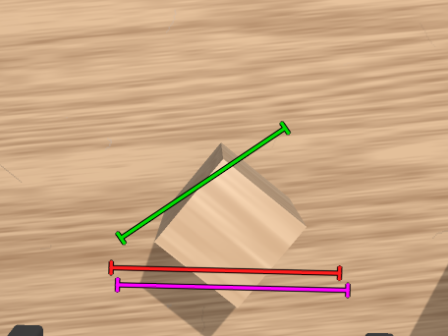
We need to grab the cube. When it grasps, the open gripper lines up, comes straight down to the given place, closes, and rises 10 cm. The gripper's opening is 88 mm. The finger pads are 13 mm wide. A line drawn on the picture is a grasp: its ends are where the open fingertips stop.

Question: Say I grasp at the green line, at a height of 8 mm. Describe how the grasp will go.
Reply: It's held firmly, and lifts cleanly.
